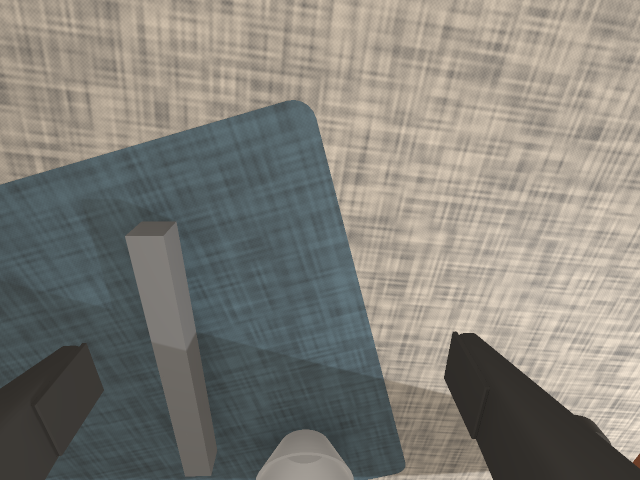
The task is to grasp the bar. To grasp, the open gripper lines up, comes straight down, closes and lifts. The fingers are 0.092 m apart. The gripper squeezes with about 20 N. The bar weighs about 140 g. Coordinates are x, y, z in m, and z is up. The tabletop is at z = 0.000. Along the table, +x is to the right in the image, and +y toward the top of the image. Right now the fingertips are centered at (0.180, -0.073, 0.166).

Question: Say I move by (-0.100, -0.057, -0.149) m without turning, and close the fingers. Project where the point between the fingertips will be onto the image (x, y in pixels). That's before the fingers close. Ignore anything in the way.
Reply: (153, 270)

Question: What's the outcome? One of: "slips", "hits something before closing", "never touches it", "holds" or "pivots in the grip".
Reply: holds

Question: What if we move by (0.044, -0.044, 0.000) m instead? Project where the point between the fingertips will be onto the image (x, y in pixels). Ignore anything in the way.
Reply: (419, 462)

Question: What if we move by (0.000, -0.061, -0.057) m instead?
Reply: (290, 369)

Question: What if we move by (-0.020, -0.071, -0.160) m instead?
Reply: (270, 277)

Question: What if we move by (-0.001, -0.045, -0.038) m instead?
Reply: (285, 375)
